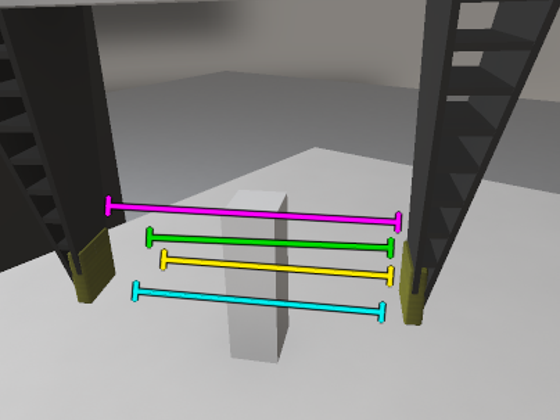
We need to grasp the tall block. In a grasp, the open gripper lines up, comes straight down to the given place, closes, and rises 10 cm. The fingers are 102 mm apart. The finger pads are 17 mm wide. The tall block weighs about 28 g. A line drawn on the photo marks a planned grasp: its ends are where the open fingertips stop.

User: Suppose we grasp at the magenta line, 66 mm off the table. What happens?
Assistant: The fingers miss it, and close on air.
